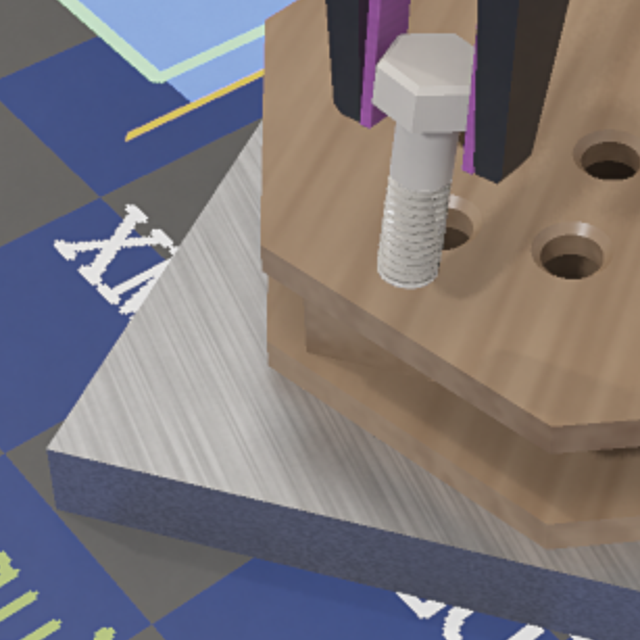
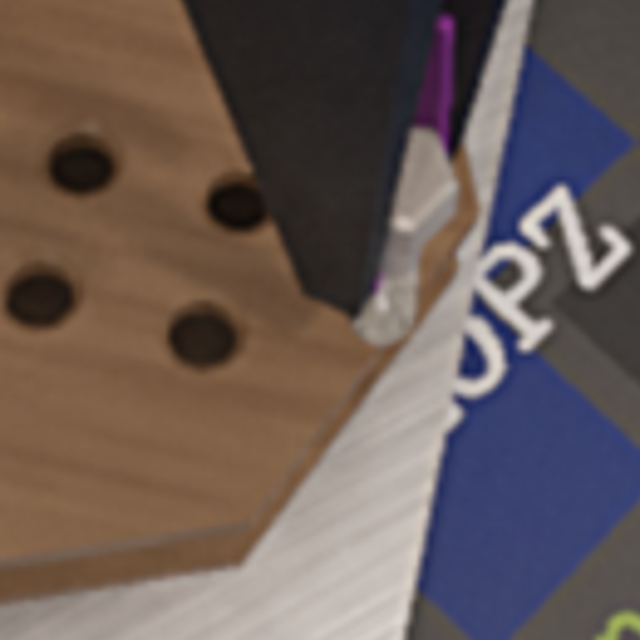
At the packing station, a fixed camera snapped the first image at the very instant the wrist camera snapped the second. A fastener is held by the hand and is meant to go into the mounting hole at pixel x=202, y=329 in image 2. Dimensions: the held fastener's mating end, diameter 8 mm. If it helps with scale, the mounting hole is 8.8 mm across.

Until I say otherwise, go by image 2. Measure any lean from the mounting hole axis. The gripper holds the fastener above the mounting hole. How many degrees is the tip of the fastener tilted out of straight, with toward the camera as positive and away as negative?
+5.5°
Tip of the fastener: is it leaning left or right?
Right.
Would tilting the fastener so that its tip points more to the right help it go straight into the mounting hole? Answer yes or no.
no
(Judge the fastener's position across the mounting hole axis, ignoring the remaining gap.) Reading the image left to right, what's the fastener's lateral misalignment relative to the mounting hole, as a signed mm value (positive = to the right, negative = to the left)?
+21.0 mm
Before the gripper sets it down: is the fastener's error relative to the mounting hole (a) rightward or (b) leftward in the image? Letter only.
a
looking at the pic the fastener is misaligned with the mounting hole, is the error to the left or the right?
to the right
